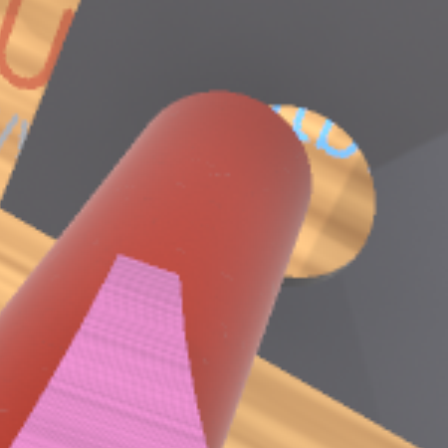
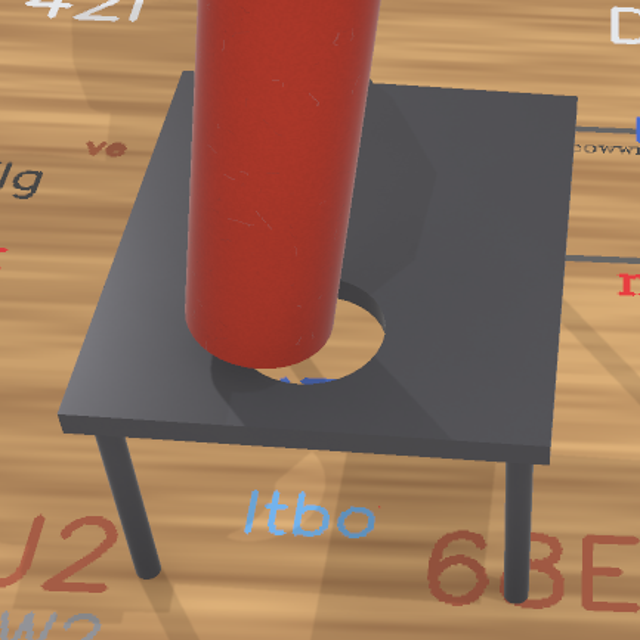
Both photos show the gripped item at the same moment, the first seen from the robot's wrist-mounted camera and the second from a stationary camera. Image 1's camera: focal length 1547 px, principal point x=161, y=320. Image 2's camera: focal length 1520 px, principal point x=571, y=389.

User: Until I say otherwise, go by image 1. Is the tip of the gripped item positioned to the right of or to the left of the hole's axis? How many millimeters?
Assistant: 8.6 mm left
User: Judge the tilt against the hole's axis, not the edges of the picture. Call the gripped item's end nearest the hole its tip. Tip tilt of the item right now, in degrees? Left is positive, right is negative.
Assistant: +9.3°
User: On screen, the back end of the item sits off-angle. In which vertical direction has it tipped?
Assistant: Down
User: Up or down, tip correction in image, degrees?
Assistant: Down 3.4°
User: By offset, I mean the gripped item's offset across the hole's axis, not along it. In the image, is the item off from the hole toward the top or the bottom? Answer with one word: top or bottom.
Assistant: top
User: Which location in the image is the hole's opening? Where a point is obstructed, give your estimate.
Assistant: x=283, y=197
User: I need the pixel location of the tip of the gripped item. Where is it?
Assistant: x=222, y=177
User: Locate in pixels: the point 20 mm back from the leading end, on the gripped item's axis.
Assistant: x=198, y=220
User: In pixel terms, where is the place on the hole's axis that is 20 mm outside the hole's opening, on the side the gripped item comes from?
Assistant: x=241, y=232
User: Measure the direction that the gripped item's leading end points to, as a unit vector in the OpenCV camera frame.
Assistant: [0.19, -0.37, 0.91]
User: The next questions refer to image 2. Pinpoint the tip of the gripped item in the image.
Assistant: x=259, y=321
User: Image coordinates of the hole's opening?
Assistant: x=311, y=329
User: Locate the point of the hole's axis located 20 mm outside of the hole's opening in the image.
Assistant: x=301, y=248
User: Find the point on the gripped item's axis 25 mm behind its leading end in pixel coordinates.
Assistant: x=269, y=220
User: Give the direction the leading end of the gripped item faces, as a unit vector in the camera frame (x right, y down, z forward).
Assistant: [-0.21, 0.65, 0.73]
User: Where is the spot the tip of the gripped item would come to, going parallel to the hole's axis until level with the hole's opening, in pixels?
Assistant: x=260, y=329
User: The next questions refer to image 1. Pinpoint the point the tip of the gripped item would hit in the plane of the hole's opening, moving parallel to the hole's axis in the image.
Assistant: x=227, y=174
